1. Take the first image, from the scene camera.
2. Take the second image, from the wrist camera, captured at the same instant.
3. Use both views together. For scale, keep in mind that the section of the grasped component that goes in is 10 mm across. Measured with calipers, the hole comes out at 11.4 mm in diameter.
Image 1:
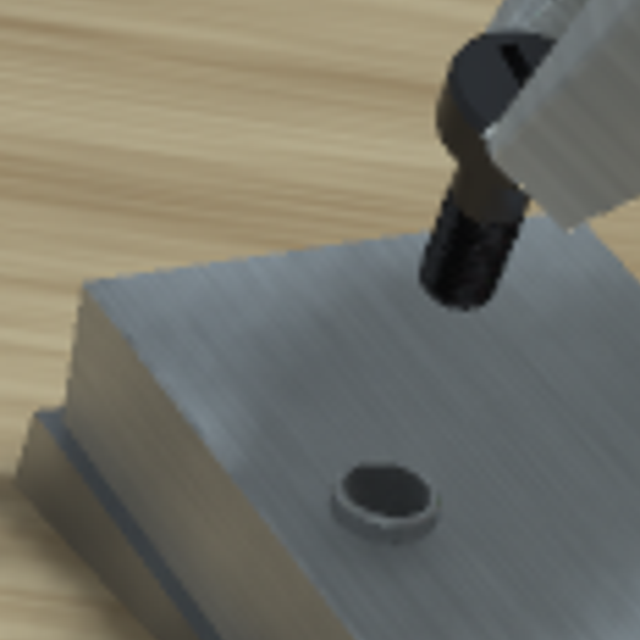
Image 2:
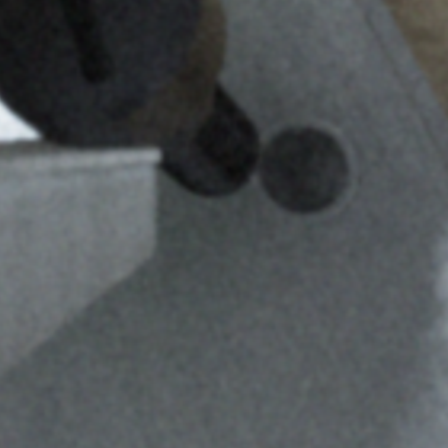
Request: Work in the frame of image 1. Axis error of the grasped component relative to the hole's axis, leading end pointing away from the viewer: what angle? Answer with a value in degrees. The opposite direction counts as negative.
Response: 15
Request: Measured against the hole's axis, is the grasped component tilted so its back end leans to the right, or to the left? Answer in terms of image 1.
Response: right
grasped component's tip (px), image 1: (456, 281)
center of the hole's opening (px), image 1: (387, 490)
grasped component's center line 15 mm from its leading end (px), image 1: (488, 196)
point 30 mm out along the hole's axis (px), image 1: (430, 287)
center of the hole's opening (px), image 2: (302, 169)
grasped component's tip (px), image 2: (216, 154)
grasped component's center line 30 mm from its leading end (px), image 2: (98, 31)
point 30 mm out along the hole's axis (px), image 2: (247, 155)
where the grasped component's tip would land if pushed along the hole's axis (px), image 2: (280, 168)
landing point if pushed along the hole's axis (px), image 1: (410, 493)
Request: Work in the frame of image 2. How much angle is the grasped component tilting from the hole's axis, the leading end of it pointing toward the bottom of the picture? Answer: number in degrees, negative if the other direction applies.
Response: 16
